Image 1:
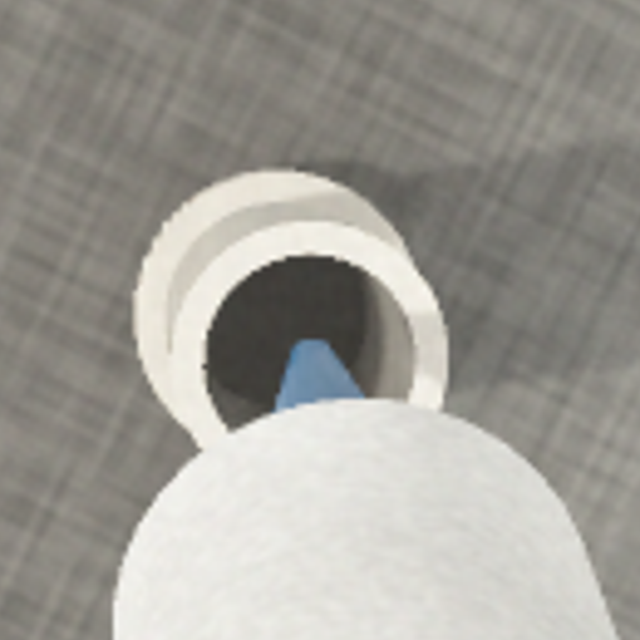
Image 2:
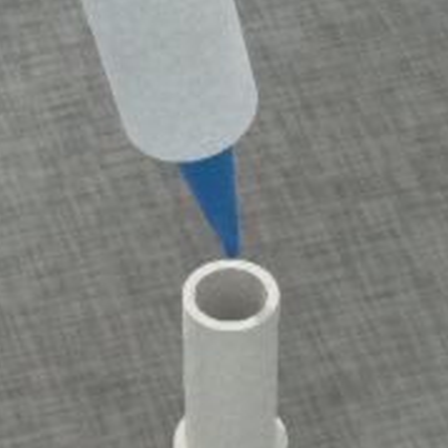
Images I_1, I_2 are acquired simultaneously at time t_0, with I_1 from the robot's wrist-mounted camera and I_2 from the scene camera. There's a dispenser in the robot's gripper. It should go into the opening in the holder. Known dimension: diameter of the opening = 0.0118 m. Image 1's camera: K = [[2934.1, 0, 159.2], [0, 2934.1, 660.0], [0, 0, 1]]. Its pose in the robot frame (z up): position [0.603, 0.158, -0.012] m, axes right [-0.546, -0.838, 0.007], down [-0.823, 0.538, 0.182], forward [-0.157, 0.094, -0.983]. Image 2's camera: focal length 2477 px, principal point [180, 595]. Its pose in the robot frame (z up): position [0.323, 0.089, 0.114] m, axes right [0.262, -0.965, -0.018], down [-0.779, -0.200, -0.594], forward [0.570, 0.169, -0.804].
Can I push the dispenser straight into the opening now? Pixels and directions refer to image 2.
Not yet. Tilt the dispenser's rear end 9.8° to the right and 8.6° away from the viewer, pivoting on its tip. Shift the dispenser 0.8 mm toward the viewer. Then slide it straight in.

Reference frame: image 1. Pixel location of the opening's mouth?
[309, 361]

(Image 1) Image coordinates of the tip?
[312, 359]

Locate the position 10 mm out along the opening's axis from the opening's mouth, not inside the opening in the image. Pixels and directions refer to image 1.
[320, 377]

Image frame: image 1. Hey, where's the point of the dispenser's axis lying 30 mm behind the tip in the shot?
[345, 572]

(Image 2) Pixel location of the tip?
[232, 252]

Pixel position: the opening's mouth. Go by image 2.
[230, 294]

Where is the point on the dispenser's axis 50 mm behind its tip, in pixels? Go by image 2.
[171, 43]

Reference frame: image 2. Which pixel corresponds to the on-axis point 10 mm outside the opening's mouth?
[230, 250]

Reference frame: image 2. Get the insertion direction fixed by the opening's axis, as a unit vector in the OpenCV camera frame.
[0.02, 0.59, 0.80]

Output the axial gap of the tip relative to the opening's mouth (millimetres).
8.7 mm

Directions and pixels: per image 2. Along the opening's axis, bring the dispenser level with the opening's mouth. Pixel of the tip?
[232, 290]

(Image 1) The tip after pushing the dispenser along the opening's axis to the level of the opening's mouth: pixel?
[302, 346]
